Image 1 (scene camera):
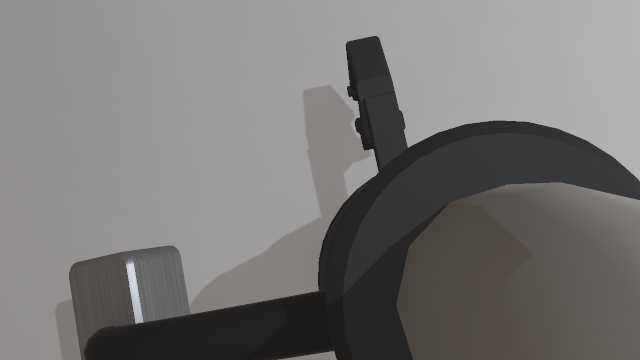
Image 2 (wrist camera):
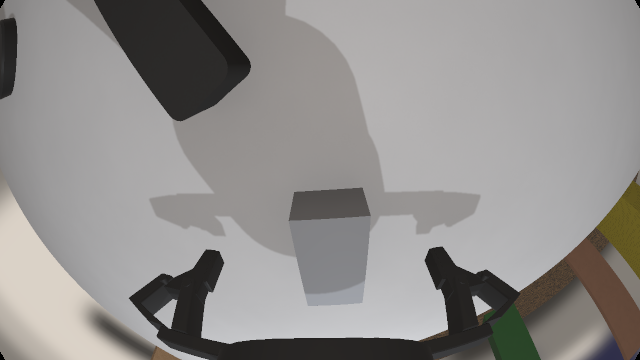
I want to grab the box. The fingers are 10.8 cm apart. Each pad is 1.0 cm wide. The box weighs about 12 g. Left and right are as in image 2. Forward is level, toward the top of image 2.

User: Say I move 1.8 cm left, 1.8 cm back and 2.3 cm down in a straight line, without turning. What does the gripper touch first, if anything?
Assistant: The table
